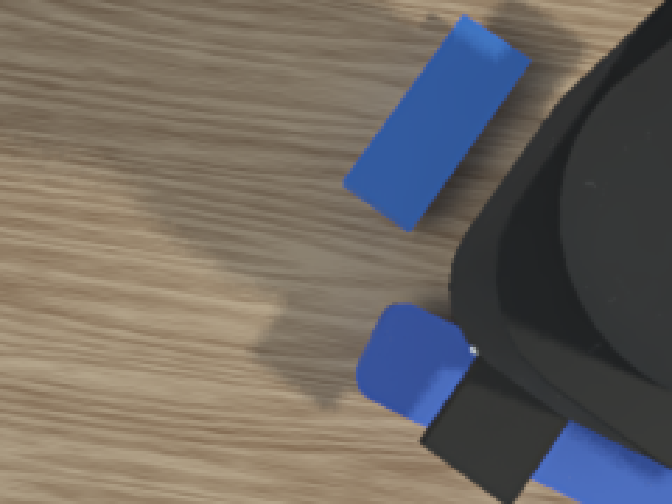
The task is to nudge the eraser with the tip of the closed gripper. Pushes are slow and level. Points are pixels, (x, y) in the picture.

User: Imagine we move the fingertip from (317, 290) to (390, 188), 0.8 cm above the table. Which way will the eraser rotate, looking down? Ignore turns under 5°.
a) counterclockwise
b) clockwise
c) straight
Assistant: c
